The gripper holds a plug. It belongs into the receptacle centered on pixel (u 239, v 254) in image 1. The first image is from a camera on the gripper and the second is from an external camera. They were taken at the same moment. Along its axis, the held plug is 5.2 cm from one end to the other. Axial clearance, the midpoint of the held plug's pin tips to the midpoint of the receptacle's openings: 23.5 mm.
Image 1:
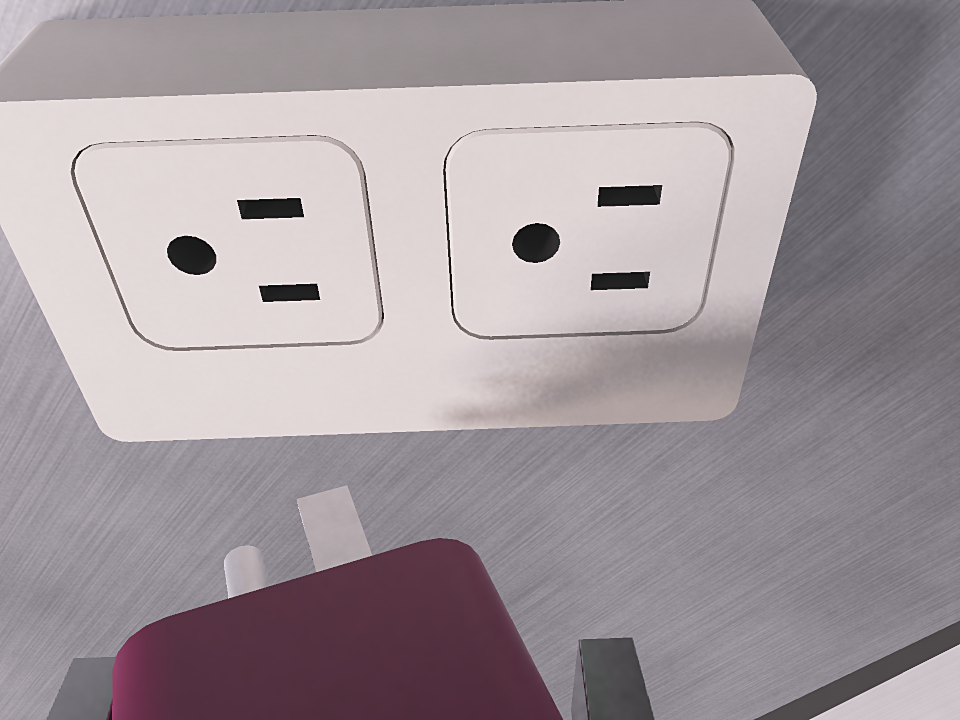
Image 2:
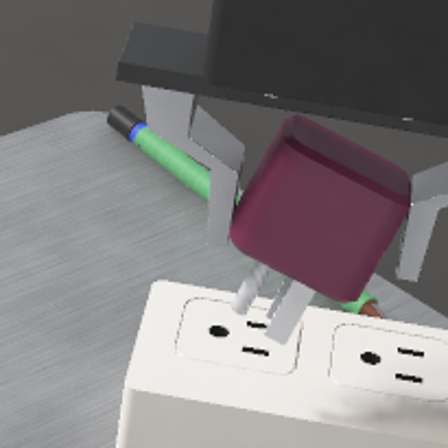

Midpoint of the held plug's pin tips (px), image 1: [290, 544]
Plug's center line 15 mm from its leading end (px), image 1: [311, 631]
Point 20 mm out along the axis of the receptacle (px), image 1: [205, 364]
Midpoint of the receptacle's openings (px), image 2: [239, 335]
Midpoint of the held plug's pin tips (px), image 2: [257, 321]
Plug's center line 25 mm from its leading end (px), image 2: [302, 241]
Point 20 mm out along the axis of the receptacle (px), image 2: [249, 273]
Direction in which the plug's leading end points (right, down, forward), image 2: [-0.47, 0.87, 0.18]
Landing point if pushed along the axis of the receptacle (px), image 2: [245, 396]
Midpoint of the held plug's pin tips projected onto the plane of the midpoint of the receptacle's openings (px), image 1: [312, 410]
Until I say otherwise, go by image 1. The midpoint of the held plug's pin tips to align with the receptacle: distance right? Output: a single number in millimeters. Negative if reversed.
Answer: -14
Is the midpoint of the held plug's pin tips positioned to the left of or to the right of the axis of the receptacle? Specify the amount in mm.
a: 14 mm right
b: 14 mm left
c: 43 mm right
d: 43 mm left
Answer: a
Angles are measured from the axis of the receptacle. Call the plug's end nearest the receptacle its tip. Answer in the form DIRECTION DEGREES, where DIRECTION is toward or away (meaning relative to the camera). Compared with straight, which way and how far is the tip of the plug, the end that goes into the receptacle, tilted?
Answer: away 17
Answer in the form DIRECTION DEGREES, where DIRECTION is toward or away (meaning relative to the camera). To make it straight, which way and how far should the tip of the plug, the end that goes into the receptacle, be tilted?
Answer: toward 17
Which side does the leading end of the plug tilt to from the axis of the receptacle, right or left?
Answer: Left
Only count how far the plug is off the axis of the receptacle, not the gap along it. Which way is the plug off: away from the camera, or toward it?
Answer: away
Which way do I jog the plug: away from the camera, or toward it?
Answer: toward
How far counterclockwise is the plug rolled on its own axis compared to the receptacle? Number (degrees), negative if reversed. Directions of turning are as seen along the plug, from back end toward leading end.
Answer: 0
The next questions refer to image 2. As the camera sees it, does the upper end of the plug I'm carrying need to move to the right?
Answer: No
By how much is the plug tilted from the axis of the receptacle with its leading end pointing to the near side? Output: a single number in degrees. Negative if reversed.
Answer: 11
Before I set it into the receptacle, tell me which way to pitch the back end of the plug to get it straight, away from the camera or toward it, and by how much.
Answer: Toward the camera by 11°
